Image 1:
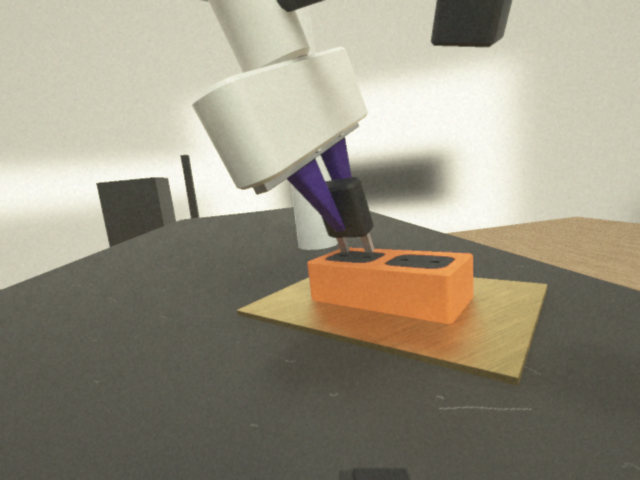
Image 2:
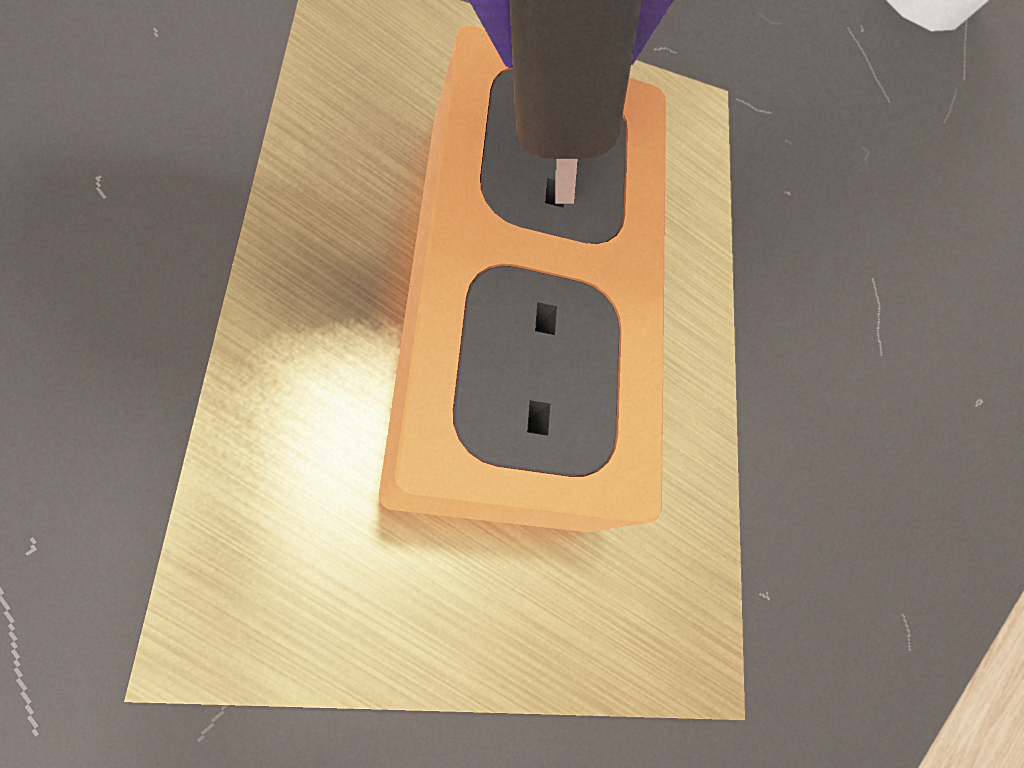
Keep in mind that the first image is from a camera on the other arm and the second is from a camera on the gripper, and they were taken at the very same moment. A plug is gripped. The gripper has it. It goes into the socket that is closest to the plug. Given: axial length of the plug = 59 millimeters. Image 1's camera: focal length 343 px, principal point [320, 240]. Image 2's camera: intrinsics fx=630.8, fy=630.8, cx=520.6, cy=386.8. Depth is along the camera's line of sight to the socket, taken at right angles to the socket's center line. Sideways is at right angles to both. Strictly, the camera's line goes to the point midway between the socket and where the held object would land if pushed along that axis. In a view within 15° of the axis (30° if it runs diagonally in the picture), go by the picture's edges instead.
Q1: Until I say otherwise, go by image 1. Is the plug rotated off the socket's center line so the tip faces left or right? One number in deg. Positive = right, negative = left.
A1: +12
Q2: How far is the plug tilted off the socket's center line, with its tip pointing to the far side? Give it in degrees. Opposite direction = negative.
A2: +16
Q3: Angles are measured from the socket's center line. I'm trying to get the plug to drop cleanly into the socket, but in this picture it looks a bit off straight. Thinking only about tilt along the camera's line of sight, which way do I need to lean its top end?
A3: Away from the camera
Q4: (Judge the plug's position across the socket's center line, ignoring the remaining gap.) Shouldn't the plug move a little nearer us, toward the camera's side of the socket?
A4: No
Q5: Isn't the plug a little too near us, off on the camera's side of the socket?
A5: Yes
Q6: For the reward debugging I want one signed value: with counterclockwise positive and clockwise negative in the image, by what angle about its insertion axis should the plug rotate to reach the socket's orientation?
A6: -4°
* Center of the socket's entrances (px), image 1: [354, 256]
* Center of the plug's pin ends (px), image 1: [357, 251]
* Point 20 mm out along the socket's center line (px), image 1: [352, 231]
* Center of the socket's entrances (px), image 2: [558, 152]
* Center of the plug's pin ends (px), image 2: [564, 151]
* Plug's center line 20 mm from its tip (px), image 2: [567, 82]
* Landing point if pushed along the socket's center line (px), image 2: [557, 162]
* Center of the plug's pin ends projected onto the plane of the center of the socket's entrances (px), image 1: [357, 256]
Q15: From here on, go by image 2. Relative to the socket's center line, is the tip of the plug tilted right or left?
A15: Right
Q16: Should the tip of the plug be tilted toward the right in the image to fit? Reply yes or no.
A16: no
